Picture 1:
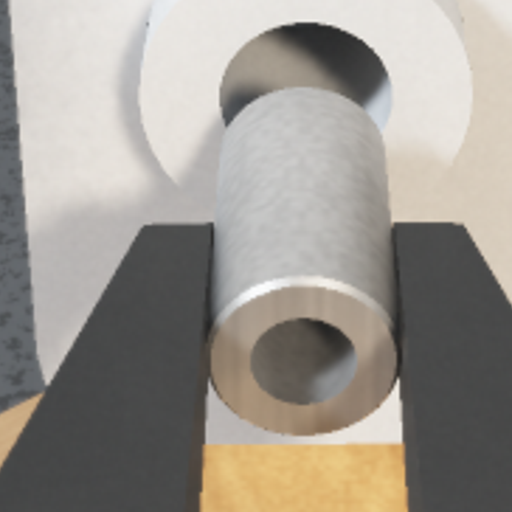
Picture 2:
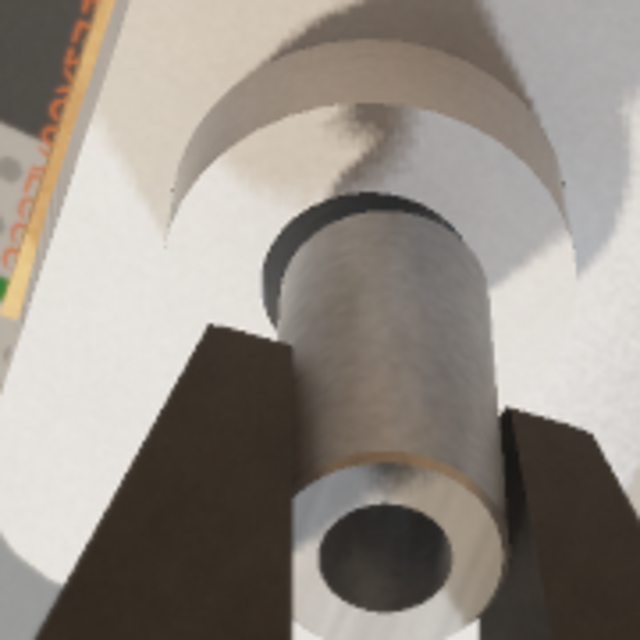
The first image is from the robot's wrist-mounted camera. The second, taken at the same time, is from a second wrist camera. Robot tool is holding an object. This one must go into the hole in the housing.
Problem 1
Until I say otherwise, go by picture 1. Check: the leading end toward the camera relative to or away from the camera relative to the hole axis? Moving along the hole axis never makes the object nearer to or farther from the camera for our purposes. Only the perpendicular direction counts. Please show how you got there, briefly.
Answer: Picture 1: leading end at x=302, y=159, hole at x=305, y=98
Picture 2: leading end at x=384, y=301, hole at x=368, y=286
Let g be the gap along the axis, d the offset away from picture 1's camera, and s the offset to the right in picture 1
s ≈ -0.3 mm
In picture 1 it looks 4.6 mm out along the axis: 0.53 g + 0.85 d = 4.6
In picture 2 it looks 0.9 mm out along the axis: 0.56 g - 0.79 d - 0.26 s = 0.9
Solving: g = 4.8 mm, d = 2.4 mm
Answer: Away
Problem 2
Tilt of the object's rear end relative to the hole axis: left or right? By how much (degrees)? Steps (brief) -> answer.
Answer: Leading end at x=302, y=159
20 mm back along its center line: x=303, y=333
If it were straight, that would be at x=303, y=333
The difference has a component of 0.0 px right
At about 15.22 px/mm, that's 0.0 / 15.22 = 0.0 mm
Its rear end leans asin(0.0 / 20) = 0° that way
Answer: 0°
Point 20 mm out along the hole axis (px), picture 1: x=307, y=258
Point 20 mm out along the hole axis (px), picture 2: x=366, y=495
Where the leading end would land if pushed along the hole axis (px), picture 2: x=384, y=257
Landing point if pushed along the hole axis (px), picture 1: x=302, y=124
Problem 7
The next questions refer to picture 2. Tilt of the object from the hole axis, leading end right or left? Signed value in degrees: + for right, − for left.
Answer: 0
